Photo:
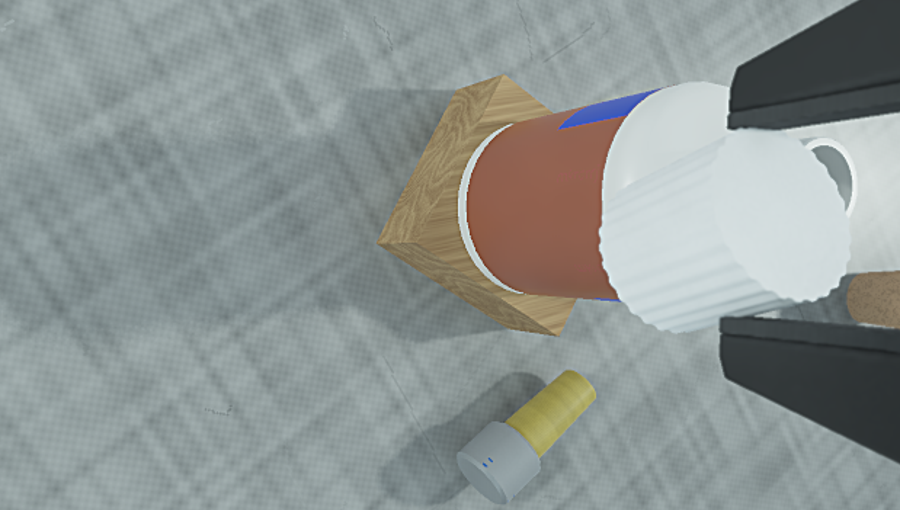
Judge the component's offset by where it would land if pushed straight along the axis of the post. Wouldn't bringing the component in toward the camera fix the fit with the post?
No
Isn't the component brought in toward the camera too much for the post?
Yes
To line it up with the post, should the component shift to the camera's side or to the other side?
the other side
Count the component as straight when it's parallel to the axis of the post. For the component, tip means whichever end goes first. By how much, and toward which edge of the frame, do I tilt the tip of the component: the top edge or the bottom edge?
16° toward the top edge
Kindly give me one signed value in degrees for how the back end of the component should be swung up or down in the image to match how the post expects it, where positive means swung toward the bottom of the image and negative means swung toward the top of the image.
+16°
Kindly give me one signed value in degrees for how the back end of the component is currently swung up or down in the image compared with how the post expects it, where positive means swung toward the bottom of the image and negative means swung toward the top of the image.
-16°
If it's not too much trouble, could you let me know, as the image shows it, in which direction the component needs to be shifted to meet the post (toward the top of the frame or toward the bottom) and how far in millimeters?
Toward the top of the frame, 10.2 mm
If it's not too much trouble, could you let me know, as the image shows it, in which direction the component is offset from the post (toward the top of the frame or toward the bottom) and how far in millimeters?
Toward the bottom of the frame, 10.2 mm
